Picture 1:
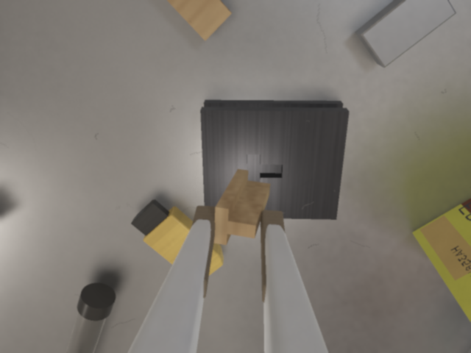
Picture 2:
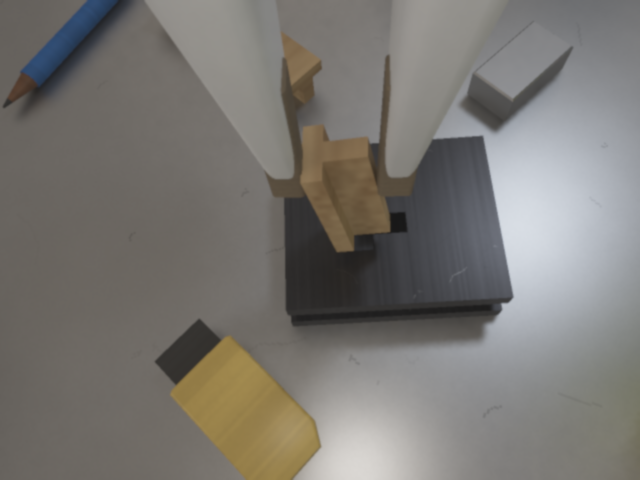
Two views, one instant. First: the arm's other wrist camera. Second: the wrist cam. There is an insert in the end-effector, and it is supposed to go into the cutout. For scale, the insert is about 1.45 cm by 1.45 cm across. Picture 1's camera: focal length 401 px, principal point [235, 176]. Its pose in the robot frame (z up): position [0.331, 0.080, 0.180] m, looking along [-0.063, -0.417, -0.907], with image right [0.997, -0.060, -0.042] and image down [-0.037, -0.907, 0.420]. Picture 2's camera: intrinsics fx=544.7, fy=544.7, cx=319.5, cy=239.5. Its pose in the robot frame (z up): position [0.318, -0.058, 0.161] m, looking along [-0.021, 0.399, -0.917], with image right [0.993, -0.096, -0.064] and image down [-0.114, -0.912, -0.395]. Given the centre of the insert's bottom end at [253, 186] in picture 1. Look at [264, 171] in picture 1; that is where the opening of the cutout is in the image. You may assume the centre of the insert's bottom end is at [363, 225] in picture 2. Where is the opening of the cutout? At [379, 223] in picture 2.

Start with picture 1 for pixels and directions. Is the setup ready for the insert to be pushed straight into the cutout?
Not yet. Swing the insert's tail end 9.9° right and 2.8° to the far side, pivoting on its tip. Twist it 3.5° counterclockwise, as seen from its tail end. Shift the insert 5.0 mm right and 3.7 mm to the near side. Then guide it straight in.
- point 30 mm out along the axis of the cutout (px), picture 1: [266, 203]
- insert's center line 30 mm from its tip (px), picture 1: [238, 219]
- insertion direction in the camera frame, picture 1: [0.04, -0.42, 0.91]
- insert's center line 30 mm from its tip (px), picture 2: [340, 167]
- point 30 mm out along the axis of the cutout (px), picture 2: [383, 170]
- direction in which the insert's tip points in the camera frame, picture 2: [0.24, 0.41, 0.88]
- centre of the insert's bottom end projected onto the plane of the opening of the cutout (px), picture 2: [363, 237]
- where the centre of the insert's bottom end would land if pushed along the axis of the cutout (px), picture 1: [253, 179]
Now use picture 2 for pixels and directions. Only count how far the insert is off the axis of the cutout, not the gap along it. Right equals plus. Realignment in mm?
4.4 mm
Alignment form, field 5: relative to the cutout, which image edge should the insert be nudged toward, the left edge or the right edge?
Right edge
